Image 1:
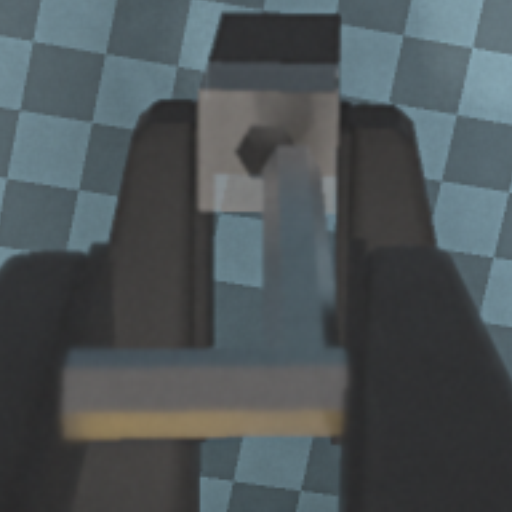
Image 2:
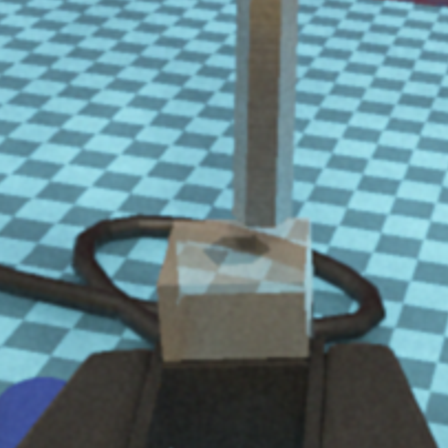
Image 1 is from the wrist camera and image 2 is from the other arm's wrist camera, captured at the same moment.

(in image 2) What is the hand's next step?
Tilt the grasped hex key's rear end 4° left and 5° to the near side, pivoting on its tip. Move the grasped hex key 2.5 mm left and 0.5 mm to the far side. Then slide it straight in.
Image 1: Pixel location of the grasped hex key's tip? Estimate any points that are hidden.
(291, 169)
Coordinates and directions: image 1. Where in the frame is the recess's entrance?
(267, 152)
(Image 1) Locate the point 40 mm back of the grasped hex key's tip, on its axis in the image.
(302, 359)
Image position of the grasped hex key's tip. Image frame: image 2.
(262, 219)
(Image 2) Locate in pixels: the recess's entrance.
(236, 249)
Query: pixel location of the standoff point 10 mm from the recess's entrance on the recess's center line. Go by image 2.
(230, 150)
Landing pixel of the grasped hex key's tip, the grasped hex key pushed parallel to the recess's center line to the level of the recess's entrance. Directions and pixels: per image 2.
(263, 250)
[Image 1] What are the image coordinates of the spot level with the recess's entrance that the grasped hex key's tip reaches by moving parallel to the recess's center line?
(293, 155)
